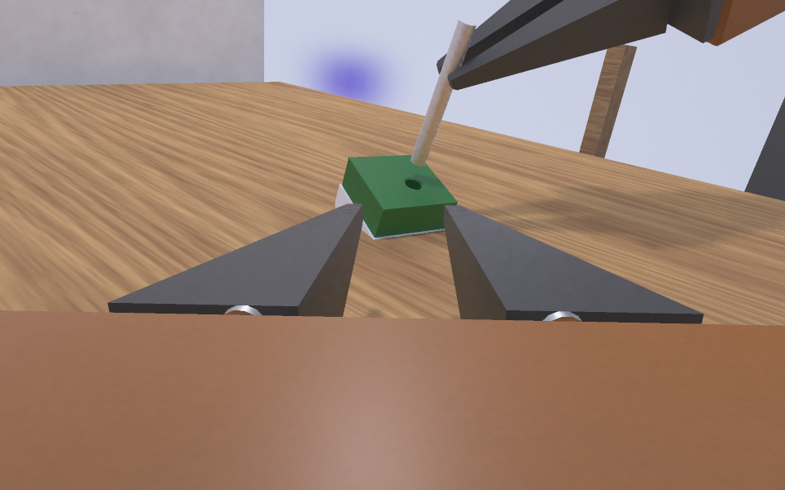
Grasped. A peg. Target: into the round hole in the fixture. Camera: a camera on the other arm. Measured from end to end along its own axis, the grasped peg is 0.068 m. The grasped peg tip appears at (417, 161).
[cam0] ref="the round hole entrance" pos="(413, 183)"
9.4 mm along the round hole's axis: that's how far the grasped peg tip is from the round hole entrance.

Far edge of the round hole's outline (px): (415, 179)
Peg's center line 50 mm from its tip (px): (452, 65)
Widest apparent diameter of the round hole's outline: 17 px
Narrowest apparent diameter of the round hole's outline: 9 px
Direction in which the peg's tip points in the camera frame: [-0.26, 0.72, 0.64]
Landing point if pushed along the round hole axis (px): (412, 177)

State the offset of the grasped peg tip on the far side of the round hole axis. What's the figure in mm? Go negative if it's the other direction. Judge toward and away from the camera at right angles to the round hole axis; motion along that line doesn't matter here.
5

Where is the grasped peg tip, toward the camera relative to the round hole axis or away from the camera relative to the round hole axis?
Away

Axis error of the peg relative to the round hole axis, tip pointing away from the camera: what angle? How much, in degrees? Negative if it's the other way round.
0.0
